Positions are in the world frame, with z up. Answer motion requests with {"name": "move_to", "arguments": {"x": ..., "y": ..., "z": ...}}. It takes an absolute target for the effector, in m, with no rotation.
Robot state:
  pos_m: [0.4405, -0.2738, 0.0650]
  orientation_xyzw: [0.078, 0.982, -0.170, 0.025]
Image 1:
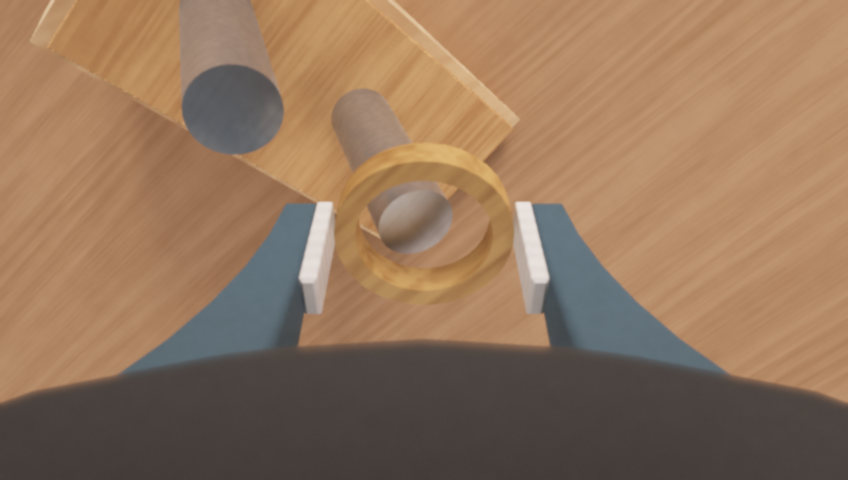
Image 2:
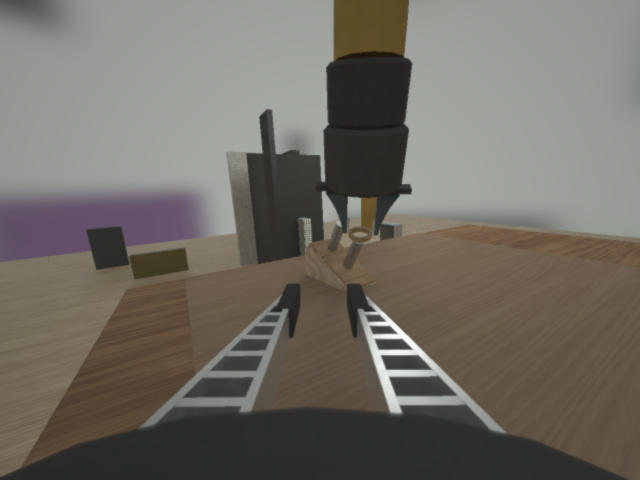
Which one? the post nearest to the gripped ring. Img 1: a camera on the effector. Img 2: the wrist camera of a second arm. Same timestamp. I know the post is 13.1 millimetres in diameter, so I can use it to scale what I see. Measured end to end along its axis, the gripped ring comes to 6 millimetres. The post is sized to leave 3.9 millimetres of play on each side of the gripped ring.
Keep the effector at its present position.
{"name": "move_to", "arguments": {"x": 0.4405, "y": -0.2738, "z": 0.0650}}
